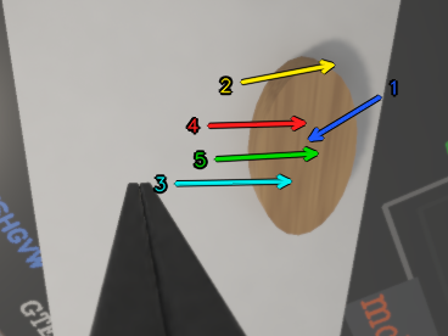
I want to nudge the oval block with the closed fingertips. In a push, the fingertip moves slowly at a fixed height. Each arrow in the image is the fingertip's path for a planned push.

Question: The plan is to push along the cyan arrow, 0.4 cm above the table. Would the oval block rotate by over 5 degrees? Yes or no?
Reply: Yes
